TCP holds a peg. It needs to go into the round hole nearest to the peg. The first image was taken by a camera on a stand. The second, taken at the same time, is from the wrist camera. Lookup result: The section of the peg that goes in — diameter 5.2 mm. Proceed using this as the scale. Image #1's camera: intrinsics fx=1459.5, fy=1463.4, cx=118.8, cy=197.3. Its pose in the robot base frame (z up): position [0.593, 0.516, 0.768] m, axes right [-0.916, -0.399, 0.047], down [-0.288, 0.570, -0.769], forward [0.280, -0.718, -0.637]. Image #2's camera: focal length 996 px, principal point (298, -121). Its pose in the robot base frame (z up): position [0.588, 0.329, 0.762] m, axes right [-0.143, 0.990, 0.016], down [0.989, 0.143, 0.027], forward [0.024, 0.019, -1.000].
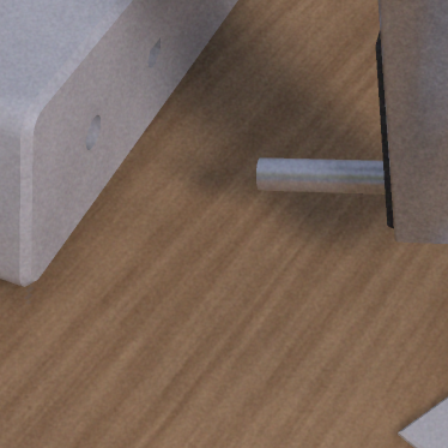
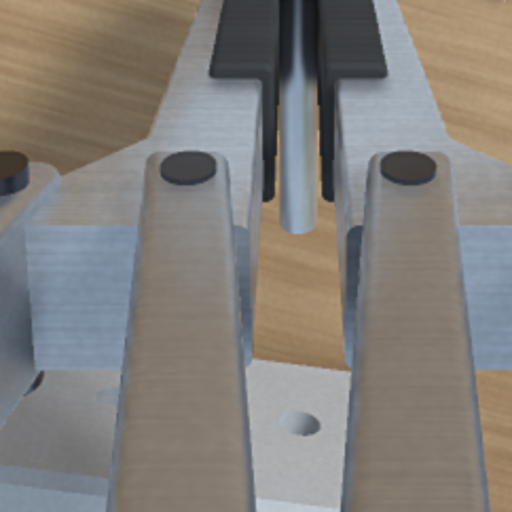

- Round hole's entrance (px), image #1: (93, 132)
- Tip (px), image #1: (259, 174)
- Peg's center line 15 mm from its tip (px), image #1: (354, 176)
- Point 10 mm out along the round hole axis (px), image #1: (150, 149)
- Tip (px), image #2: (298, 222)
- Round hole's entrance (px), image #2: (299, 423)
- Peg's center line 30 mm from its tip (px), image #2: (298, 22)
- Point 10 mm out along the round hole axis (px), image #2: (310, 352)
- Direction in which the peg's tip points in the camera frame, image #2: [0.00, 0.97, 0.24]
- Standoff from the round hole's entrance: 27.2 mm
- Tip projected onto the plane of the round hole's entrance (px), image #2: (270, 412)
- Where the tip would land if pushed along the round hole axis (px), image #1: (103, 126)
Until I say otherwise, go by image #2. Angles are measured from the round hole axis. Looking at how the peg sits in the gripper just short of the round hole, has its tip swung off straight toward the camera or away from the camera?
Its tip has swung 13° away from the camera.
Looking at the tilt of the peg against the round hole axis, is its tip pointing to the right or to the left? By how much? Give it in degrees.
Right, 7 deg
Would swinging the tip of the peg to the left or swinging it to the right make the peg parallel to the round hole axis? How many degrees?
Left, 7 deg
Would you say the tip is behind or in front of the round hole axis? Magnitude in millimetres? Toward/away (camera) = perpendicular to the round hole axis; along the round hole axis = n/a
Behind, 1.3 mm
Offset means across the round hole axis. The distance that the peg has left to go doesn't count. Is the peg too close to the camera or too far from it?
Too far
